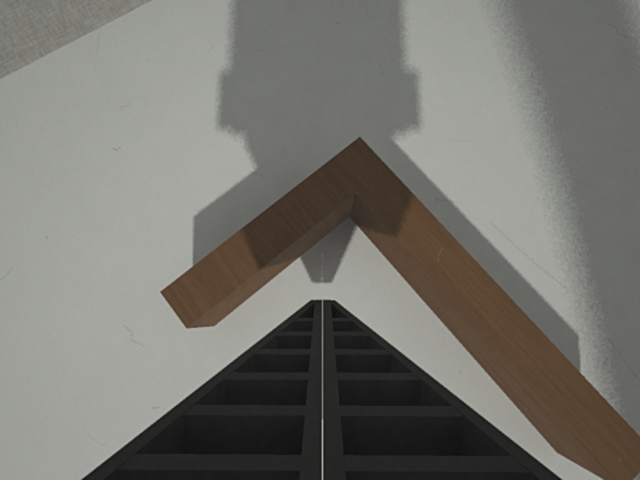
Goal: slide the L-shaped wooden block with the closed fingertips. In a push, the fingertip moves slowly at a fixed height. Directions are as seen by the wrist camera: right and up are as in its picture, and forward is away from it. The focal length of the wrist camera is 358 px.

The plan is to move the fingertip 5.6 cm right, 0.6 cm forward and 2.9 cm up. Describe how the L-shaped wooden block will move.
It slides along with almost no turn.

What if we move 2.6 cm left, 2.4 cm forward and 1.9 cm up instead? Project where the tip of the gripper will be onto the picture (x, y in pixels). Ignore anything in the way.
[265, 266]

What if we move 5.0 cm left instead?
[191, 321]
